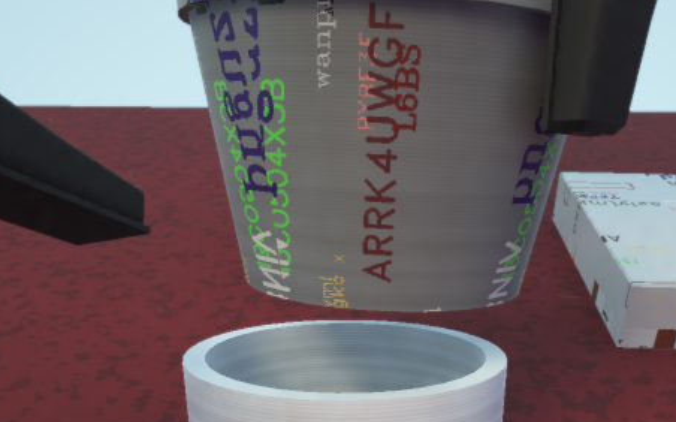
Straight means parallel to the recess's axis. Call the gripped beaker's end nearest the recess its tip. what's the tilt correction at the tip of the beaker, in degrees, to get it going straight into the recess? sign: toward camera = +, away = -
+2°
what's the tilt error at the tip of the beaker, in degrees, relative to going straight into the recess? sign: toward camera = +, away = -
-2°
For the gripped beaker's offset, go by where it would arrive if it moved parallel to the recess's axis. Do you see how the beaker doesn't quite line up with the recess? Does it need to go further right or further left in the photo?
It needs to go further left.
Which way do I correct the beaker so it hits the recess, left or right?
left
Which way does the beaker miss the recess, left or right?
right
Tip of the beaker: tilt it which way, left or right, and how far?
2° to the right
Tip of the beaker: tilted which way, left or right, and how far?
2° to the left
